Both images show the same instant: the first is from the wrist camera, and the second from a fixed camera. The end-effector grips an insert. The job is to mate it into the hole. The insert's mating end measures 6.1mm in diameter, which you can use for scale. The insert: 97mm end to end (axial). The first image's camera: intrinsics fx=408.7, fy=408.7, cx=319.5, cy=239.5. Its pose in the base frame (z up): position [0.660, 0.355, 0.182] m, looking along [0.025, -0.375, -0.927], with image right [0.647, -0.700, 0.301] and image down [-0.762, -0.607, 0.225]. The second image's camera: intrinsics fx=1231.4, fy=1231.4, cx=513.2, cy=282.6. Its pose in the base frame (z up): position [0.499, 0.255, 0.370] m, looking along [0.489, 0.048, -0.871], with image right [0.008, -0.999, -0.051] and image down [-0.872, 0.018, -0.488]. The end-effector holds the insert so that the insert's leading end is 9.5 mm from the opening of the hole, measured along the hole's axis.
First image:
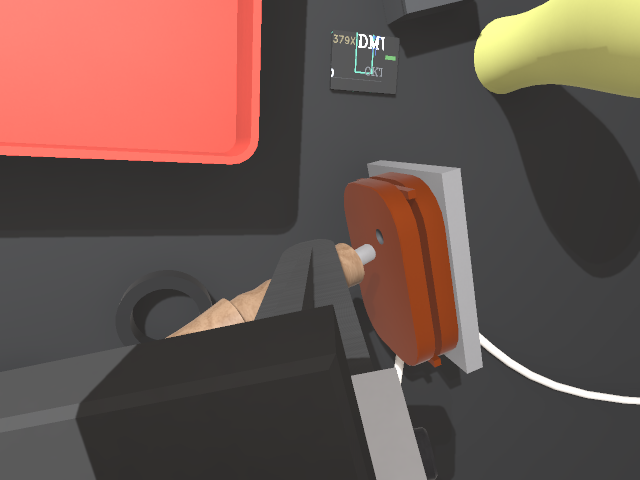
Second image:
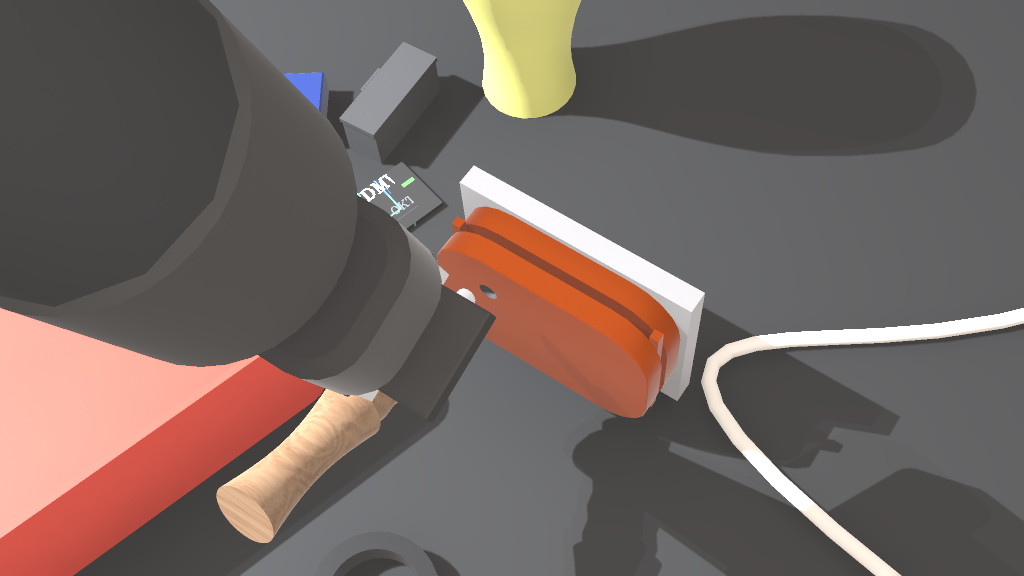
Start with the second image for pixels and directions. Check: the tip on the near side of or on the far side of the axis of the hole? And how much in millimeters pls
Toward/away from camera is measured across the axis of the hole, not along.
10.7 mm to the near side

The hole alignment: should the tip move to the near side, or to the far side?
far side

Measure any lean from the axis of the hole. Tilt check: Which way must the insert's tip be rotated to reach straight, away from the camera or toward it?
The tip must be rotated 19.6° toward the camera.

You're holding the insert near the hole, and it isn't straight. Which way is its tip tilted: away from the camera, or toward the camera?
away

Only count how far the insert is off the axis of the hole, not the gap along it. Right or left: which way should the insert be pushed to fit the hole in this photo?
It should be pushed to the right.

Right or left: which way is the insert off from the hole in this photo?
It's off to the left.
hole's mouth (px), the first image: [379, 236]
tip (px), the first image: [369, 251]
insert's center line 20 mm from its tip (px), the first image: [327, 275]
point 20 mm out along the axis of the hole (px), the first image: [331, 251]
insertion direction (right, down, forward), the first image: [0.93, -0.29, 0.23]
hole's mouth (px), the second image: [488, 291]
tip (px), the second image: [466, 296]
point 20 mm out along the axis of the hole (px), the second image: [449, 340]
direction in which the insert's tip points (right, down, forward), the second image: [0.53, -0.53, 0.66]
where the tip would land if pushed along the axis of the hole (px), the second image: [485, 273]
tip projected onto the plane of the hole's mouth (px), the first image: [393, 243]
